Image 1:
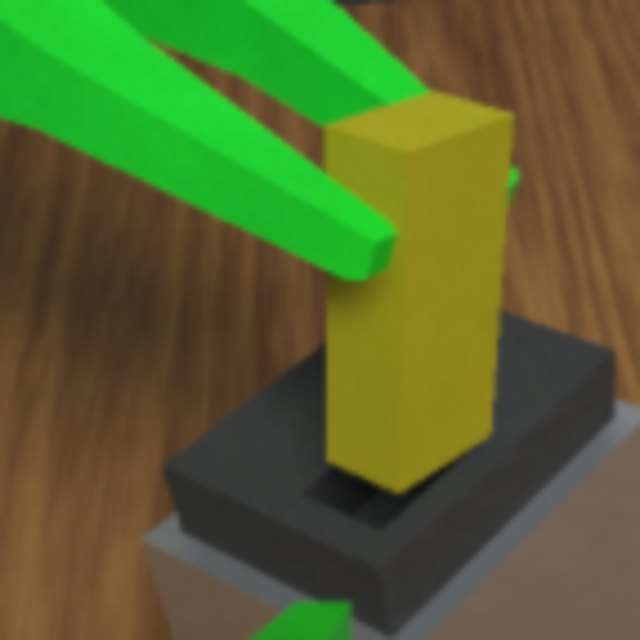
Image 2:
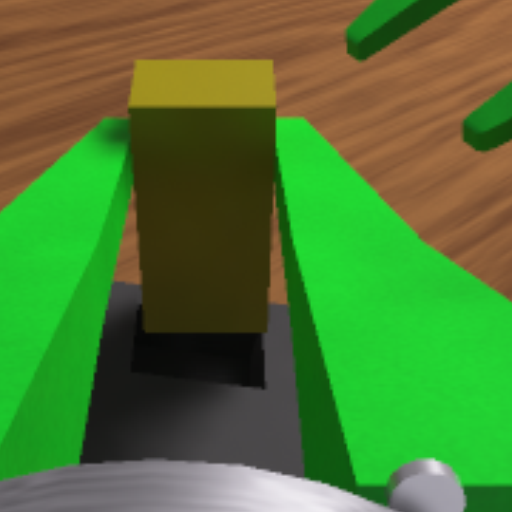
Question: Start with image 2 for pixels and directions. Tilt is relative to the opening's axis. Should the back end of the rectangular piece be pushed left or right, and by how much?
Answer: Right, 11°

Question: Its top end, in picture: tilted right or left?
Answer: left

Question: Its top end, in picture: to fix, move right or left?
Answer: right

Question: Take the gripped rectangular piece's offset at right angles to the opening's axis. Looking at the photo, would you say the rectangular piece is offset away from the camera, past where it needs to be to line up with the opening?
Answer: Yes

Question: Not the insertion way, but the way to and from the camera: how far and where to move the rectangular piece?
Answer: 5.6 mm closer to the camera
